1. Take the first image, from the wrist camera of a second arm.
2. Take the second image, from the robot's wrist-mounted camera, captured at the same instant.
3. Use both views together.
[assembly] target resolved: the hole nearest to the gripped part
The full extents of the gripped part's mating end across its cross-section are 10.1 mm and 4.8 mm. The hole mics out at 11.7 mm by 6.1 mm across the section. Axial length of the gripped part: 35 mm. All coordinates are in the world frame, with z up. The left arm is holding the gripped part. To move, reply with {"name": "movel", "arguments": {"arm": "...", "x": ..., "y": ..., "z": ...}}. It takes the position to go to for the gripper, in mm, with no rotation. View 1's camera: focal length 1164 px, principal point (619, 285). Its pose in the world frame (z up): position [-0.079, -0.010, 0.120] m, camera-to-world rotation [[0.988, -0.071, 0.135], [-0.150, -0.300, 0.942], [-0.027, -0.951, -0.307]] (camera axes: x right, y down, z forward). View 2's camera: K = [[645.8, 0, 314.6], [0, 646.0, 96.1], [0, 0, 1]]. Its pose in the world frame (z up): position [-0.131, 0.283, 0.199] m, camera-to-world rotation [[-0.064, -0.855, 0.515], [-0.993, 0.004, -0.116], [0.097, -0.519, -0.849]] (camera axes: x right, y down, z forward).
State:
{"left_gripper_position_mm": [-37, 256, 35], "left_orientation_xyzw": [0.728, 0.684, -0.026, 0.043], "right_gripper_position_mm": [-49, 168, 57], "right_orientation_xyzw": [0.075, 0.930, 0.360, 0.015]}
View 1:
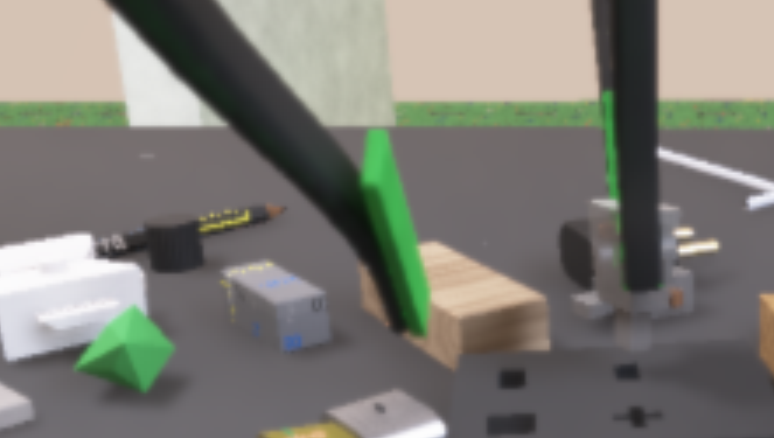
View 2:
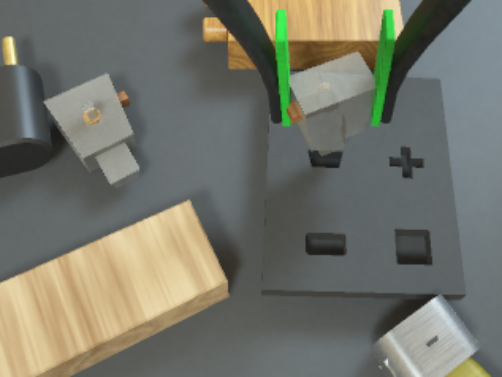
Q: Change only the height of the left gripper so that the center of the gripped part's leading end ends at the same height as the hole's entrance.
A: {"name": "movel", "arguments": {"arm": "left", "x": -37, "y": 256, "z": 28}}
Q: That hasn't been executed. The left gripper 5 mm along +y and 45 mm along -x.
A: {"name": "movel", "arguments": {"arm": "left", "x": -82, "y": 261, "z": 35}}
